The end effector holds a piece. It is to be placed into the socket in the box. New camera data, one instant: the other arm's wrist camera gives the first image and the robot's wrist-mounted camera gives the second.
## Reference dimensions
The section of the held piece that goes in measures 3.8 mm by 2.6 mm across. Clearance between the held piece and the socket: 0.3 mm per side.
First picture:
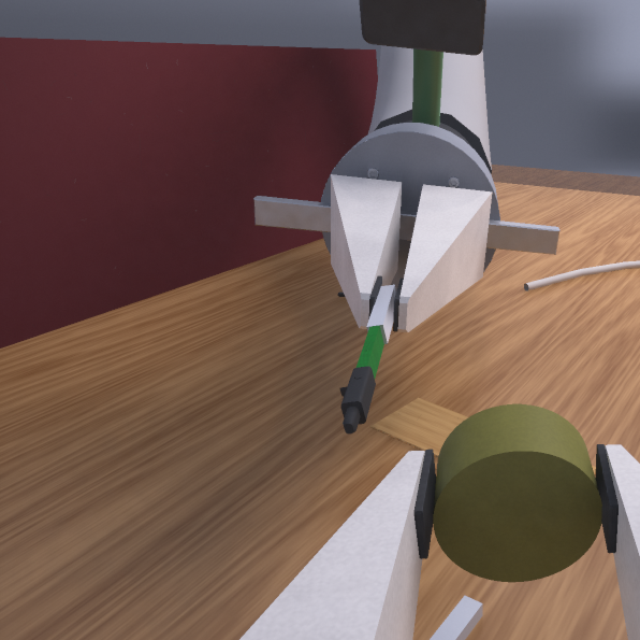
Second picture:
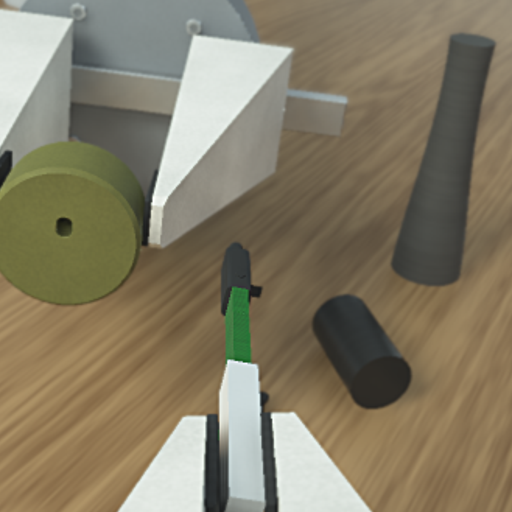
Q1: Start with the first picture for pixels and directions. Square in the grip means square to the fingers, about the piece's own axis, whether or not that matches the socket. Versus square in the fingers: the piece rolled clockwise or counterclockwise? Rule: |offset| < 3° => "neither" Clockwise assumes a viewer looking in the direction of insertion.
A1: clockwise

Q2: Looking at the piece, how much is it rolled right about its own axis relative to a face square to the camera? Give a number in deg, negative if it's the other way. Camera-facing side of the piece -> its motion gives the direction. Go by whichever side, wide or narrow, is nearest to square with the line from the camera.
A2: -27.1

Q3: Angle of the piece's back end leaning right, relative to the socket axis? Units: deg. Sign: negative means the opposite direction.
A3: 0.0

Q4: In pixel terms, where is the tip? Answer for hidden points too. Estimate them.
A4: x=348, y=428

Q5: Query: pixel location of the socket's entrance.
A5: x=512, y=453

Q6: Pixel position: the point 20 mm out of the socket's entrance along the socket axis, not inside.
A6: x=507, y=401

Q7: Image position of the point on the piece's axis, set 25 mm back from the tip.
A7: x=366, y=370

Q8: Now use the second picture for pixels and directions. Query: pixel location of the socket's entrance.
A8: x=64, y=227

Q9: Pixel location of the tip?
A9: x=235, y=248

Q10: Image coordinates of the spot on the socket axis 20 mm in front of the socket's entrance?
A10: x=46, y=273

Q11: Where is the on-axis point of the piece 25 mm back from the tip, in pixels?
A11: x=236, y=312

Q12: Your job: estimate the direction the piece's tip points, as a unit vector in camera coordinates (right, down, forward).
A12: [-0.03, -0.44, 0.90]

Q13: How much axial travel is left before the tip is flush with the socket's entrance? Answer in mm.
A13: 8.0 mm

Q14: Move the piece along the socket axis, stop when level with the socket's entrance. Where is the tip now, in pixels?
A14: x=234, y=231

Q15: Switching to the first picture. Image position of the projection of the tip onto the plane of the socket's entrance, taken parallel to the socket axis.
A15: x=341, y=451
